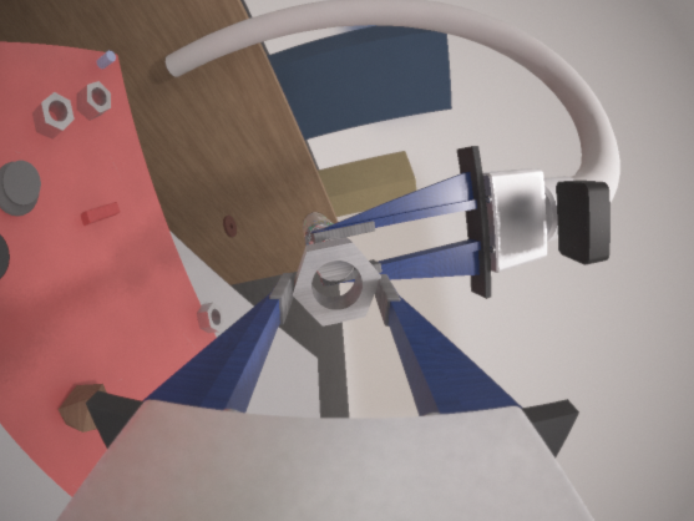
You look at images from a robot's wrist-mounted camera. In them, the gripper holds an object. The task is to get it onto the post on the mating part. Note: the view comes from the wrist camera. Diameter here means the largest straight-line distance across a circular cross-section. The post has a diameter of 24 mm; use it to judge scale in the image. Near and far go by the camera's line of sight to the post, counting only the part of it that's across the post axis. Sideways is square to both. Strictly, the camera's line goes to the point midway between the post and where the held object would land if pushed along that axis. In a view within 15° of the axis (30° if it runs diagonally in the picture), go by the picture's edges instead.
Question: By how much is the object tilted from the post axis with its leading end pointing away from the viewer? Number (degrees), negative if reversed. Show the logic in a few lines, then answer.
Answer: If it were straight, the object would be seen about 16° from end-on
It's seen about 16° from end-on
Its rear end leans 16 - 16 = 0°
So: 0

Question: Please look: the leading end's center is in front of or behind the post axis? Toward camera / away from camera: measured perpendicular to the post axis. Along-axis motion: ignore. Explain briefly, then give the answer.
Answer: Leading end at (333, 275), post at (335, 260)
Gap along the axis ≈ 0.4 mm
Pushed straight on, it lands at (333, 275)
Its miss has a component of 12.0 px away from the viewer
Scale that way ≈ 1.78 px/mm
Offset = 12.0 / 1.78 = 6.7 mm
So: behind

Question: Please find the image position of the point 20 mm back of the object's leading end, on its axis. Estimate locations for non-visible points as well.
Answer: (337, 285)

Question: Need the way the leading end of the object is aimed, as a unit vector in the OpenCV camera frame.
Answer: [-0.07, -0.25, 0.96]

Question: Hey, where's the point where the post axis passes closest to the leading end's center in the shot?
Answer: (335, 260)
